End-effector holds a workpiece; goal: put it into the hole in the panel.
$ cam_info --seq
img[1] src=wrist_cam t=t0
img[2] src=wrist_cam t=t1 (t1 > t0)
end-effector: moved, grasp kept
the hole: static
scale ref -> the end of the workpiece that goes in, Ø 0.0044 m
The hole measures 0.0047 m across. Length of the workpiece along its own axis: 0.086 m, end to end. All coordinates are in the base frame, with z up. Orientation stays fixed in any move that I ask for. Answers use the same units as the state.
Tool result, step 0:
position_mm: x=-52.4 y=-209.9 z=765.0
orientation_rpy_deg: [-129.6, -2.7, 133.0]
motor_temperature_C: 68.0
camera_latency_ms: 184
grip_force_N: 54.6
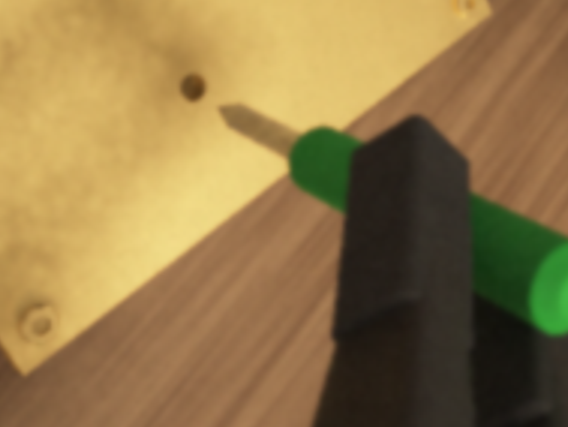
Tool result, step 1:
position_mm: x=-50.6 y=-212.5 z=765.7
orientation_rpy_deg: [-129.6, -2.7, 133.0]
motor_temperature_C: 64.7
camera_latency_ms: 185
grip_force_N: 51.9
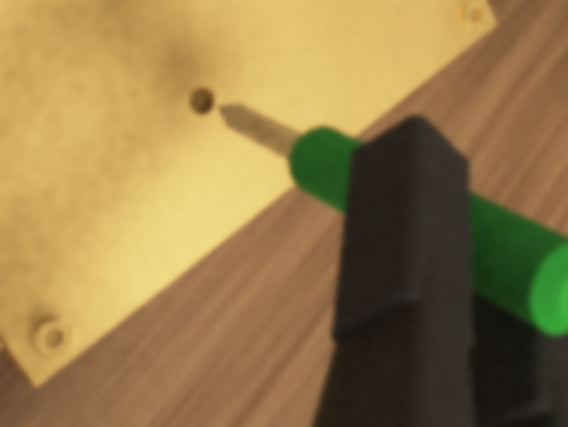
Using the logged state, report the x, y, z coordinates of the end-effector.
x=-50.6 y=-212.5 z=765.7
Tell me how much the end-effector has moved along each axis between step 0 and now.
x=1.8 y=-2.6 z=0.7
